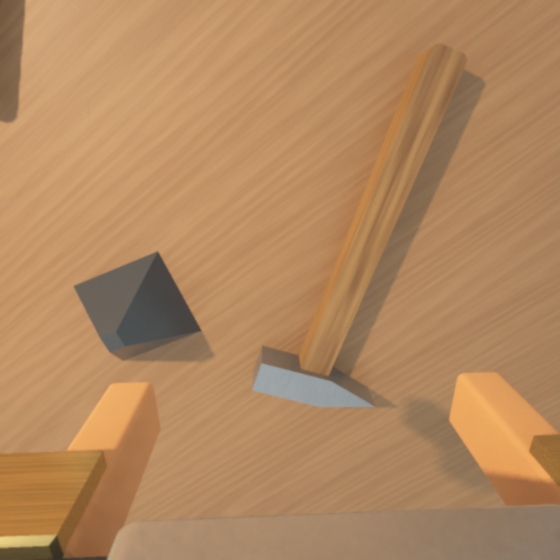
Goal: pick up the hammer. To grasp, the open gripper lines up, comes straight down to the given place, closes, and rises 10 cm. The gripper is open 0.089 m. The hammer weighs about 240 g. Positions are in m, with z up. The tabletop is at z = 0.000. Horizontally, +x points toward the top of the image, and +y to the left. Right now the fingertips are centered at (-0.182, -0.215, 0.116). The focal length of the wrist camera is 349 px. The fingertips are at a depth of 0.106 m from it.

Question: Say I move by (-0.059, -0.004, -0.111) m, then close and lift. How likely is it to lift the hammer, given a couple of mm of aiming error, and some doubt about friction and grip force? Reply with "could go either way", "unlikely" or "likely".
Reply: likely

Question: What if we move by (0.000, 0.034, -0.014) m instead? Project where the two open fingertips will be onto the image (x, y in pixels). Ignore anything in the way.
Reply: (69, 378) and (334, 371)
